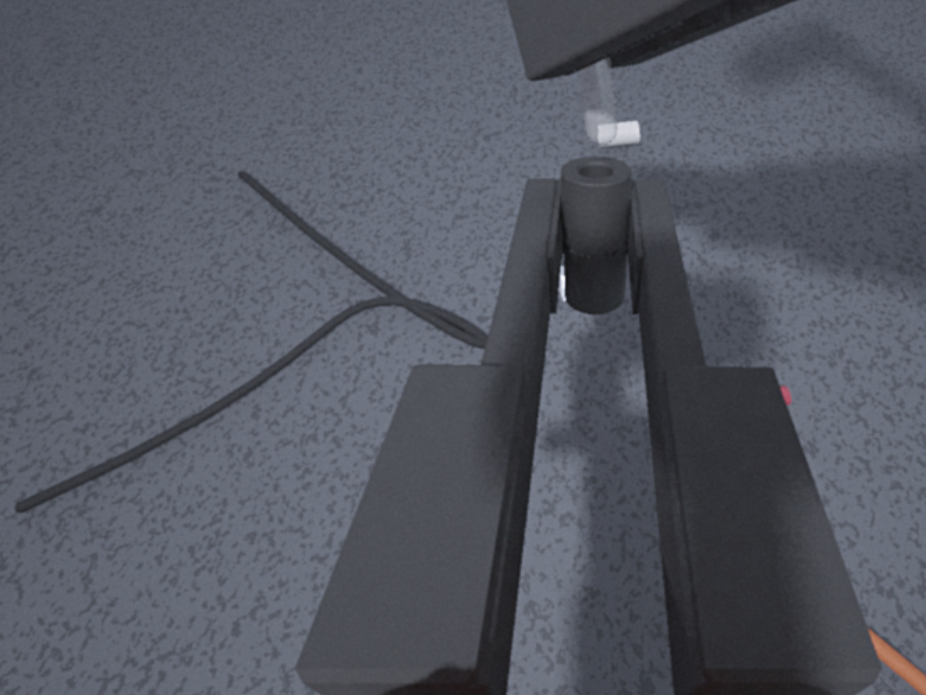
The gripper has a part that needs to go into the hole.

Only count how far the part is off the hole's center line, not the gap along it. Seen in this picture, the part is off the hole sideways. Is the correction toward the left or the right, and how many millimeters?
Toward the left, 2.0 mm

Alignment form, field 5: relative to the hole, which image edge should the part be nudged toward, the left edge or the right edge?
Left edge

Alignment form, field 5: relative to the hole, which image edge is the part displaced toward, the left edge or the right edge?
Right edge

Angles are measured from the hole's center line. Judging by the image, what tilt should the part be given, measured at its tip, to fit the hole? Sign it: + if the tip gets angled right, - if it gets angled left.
-8°

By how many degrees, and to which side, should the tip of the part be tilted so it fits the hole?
8° to the left

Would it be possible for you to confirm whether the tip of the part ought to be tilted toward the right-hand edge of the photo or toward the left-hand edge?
It ought to be tilted toward the left-hand edge.

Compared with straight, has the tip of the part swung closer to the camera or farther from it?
farther

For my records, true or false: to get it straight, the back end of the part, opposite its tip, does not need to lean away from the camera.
False

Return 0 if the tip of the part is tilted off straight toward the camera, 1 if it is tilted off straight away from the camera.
1
